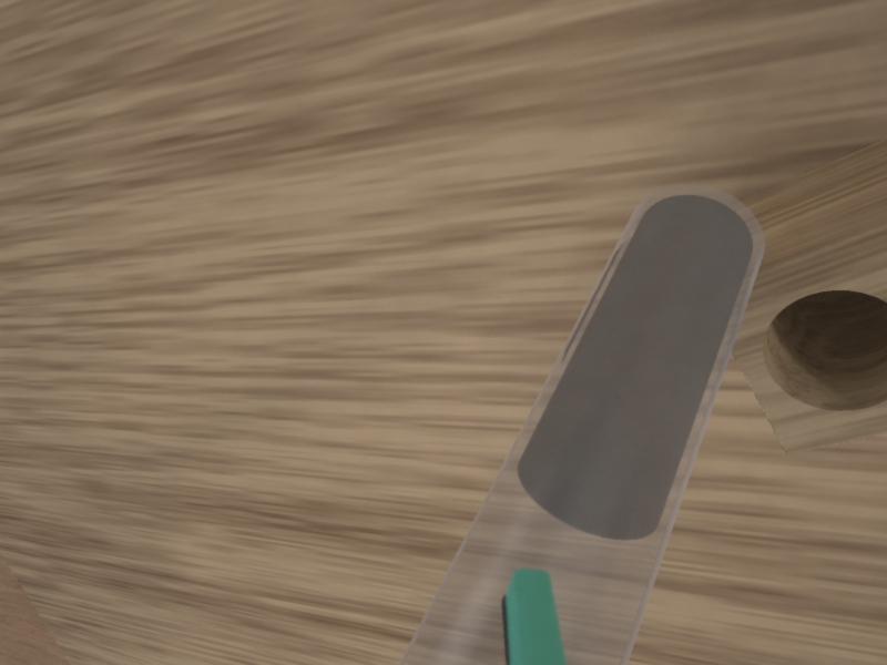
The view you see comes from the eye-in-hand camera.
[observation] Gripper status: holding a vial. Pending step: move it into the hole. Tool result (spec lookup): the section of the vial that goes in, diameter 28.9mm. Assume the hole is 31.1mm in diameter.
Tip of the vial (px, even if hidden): (695, 236)
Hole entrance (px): (837, 352)
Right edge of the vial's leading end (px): (757, 247)
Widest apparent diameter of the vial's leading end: 123 px
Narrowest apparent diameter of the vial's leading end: 92 px
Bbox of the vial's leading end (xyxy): [637, 186, 758, 281]
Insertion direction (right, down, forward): [0.42, -0.47, 0.78]
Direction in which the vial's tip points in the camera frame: [0.45, -0.68, 0.57]
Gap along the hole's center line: 5.4 mm
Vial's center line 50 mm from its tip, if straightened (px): (647, 345)
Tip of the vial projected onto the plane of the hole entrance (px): (699, 227)

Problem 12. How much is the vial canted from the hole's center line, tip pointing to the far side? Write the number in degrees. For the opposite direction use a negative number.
-17

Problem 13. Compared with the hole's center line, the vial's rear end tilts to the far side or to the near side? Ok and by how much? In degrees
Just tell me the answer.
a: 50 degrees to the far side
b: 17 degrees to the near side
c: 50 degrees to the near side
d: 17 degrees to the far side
d

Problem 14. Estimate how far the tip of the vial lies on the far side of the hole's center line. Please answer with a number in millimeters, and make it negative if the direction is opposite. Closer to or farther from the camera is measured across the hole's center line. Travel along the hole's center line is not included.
-25.3

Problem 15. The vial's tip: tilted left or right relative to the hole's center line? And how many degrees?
Right, 4 degrees

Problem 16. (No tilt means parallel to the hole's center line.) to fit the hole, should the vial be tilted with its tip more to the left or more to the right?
left
